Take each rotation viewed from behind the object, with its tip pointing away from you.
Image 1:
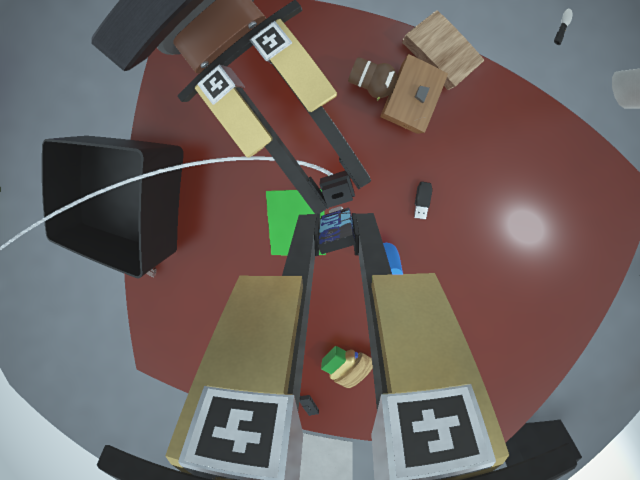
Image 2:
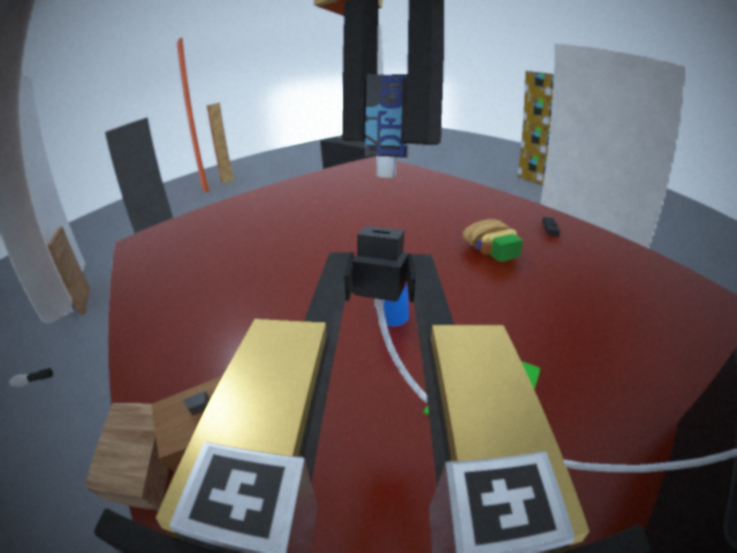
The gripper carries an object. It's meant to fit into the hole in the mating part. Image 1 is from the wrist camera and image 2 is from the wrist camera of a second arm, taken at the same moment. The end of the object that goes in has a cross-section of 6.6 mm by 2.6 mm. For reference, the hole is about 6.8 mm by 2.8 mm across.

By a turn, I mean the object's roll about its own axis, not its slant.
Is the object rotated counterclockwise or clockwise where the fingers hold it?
Counterclockwise
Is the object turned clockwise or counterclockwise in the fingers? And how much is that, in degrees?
Counterclockwise, 18°
